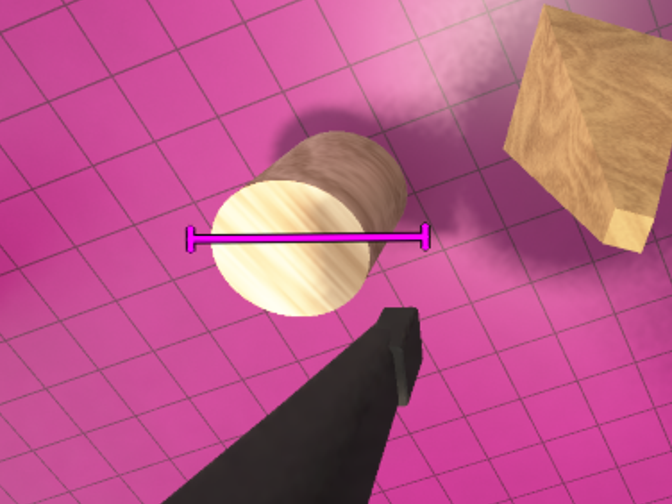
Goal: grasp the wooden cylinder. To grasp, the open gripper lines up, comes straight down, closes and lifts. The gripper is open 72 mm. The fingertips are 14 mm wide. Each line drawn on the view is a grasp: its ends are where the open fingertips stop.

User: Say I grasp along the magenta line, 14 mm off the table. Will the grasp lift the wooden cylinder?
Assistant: Yes.
